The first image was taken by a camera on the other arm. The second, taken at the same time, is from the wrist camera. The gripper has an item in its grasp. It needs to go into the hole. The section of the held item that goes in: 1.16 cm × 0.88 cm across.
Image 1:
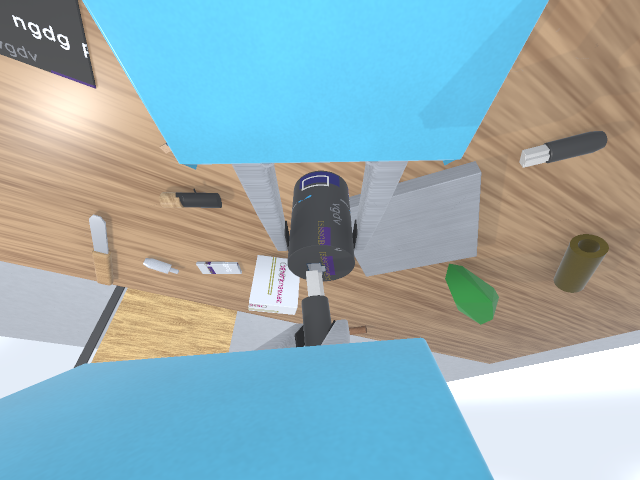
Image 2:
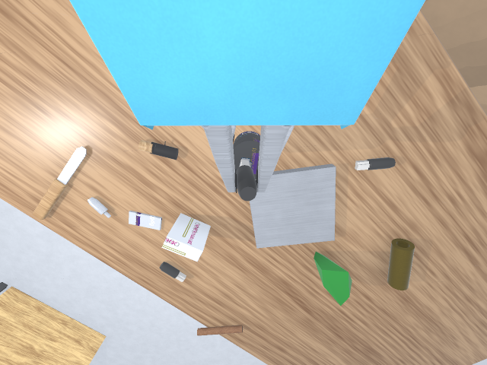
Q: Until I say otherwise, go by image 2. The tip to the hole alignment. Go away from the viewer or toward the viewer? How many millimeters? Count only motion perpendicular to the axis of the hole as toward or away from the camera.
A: away, 1 mm

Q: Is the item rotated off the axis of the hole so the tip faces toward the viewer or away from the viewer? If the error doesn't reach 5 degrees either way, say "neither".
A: toward

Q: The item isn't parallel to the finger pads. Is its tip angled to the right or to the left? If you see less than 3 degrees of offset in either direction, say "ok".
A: left

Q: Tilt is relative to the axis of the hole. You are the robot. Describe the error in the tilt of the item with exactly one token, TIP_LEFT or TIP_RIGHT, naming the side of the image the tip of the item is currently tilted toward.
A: TIP_LEFT

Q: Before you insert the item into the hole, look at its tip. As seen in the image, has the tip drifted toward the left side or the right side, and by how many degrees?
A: The left side, 5.3 degrees

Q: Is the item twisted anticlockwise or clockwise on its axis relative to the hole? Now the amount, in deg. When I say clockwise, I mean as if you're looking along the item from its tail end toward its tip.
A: clockwise, 6.9 degrees
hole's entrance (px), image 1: (315, 269)
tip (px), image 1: (311, 274)
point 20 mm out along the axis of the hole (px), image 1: (314, 301)
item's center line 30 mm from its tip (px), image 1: (317, 327)
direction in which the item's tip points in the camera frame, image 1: [-0.12, -0.85, 0.51]
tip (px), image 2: (243, 165)
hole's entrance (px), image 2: (245, 164)
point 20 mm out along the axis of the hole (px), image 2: (245, 171)
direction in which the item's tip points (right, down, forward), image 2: [-0.07, -0.50, 0.86]
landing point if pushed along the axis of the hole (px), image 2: (243, 164)
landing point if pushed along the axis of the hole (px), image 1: (312, 269)

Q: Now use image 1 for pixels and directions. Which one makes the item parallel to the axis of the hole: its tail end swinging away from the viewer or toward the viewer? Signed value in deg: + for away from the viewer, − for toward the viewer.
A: -6.6

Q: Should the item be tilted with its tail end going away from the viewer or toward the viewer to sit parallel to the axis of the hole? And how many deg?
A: toward, 6.6 degrees
